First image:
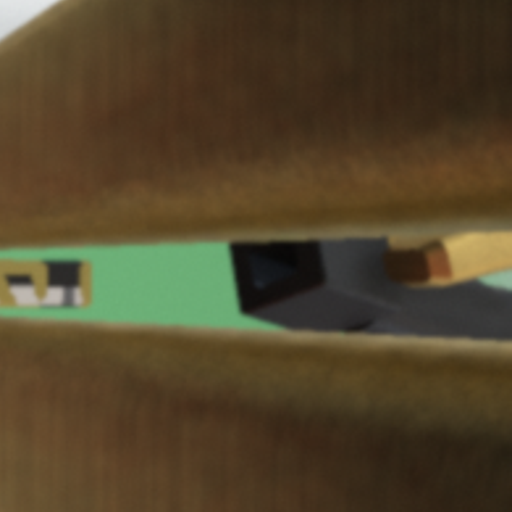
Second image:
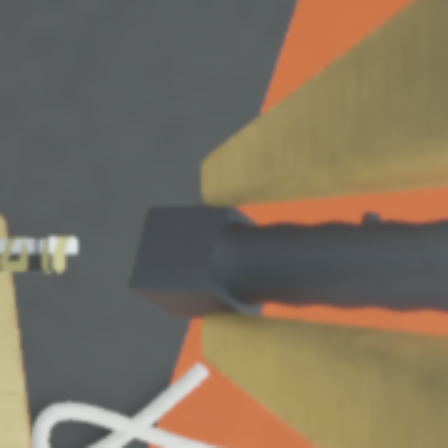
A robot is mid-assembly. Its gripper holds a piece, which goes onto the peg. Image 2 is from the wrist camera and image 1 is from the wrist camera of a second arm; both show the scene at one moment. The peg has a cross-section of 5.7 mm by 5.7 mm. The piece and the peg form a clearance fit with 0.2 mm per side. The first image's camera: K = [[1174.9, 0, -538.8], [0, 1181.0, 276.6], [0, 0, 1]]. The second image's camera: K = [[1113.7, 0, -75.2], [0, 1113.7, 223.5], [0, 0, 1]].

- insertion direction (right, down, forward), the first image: [-0.97, -0.01, -0.26]
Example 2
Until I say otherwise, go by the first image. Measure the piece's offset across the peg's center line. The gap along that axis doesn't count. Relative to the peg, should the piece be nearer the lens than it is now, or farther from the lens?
Farther
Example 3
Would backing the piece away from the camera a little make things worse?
No
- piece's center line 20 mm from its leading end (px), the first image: x=387, y=297
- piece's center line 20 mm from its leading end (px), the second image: x=293, y=264
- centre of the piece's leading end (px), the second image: x=162, y=262
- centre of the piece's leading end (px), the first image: x=273, y=258
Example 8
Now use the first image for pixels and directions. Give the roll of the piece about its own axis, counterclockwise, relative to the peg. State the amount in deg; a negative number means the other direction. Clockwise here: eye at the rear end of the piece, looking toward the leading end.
-22
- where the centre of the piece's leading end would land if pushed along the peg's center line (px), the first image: x=80, y=255
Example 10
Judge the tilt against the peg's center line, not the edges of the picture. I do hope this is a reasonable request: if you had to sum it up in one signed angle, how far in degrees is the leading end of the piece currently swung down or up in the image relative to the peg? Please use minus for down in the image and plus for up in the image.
+14°
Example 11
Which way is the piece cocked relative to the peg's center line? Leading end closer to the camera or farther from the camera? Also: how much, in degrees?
0°
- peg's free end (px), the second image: x=62, y=255
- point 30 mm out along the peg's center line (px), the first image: x=264, y=285
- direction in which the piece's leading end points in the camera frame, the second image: [-0.64, 0.01, 0.76]
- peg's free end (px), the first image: x=74, y=283
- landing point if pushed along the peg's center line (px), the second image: x=45, y=261
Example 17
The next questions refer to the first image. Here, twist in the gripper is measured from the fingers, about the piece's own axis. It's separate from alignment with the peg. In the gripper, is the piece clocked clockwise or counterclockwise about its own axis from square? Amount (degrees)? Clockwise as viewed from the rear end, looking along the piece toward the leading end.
22° clockwise
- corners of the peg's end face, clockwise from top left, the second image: x=48, y=237, x=77, y=237, x=77, y=272, x=47, y=272
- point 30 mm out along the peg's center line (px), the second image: x=181, y=255
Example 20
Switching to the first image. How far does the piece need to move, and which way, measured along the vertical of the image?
3.4 mm toward the bottom
